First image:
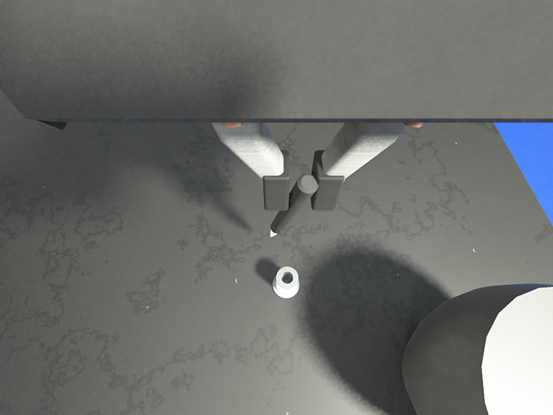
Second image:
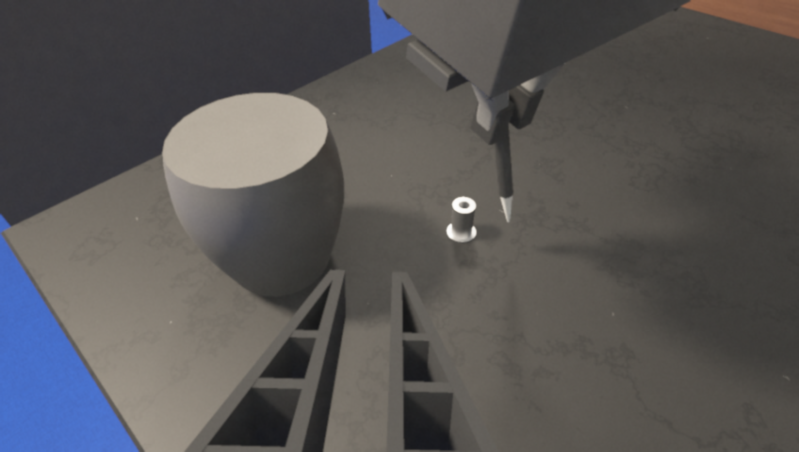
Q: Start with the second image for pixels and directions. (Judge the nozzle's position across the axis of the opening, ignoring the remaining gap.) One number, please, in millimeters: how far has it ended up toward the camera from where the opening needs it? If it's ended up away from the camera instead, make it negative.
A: +8.0 mm
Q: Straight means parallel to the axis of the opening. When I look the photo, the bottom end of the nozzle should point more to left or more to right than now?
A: left
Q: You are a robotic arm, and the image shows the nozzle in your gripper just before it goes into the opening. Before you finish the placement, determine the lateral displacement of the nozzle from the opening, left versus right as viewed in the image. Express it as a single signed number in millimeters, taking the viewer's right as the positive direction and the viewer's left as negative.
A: +23.8 mm
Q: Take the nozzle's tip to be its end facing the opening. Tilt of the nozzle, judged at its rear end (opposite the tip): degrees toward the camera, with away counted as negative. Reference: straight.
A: 3°
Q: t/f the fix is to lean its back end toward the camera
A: false
